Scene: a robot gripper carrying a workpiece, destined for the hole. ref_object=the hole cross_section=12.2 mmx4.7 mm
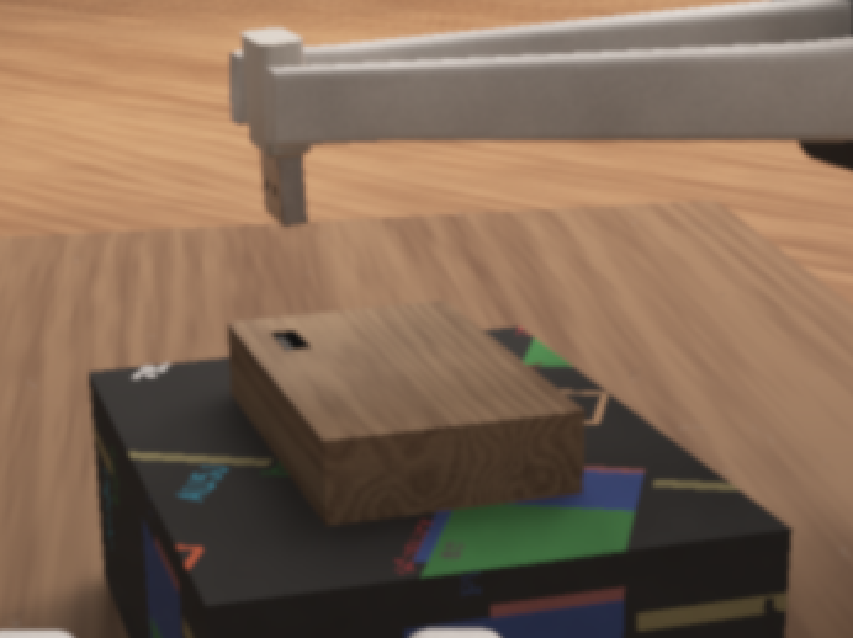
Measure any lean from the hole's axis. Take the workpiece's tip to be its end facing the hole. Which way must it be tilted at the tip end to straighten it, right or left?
left
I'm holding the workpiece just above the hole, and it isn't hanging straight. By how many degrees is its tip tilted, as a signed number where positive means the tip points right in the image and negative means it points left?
3°
